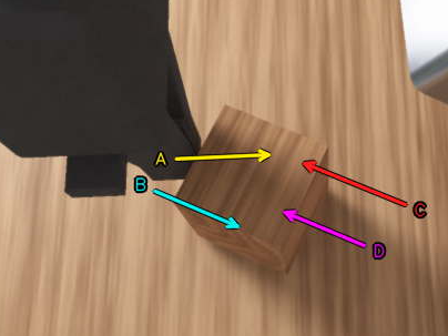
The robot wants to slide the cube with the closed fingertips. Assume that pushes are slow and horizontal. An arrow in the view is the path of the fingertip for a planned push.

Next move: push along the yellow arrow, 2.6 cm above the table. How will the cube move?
It slides, and turns clockwise by about 25° (seen from above).
